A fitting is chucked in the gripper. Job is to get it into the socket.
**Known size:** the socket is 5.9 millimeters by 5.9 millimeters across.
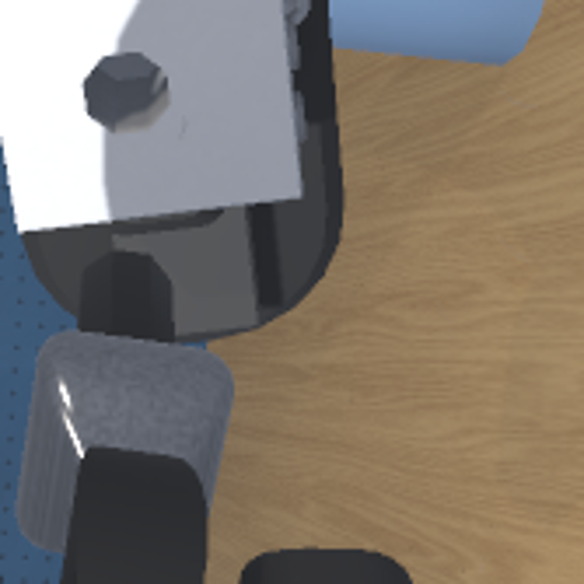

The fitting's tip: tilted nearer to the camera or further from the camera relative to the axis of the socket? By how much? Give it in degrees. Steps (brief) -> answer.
If it were straight, the fitting would be seen about 27° from end-on
It's seen about 27° from end-on
Its rear end leans 27 - 27 = 0°
Answer: 0°
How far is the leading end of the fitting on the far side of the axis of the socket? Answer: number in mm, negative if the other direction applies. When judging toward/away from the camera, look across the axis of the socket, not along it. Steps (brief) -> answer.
Tip at (124, 289), socket at (126, 93)
Gap along the axis ≈ 22.2 mm
Pushed straight in, it lands at (126, 144)
Its miss has a component of 50.8 px further from the camera
Scale that way ≈ 13.39 px/mm
Offset = 50.8 / 13.39 = 3.8 mm
Answer: 3.8
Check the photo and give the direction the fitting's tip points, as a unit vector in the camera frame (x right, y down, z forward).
[0.02, -0.40, 0.92]
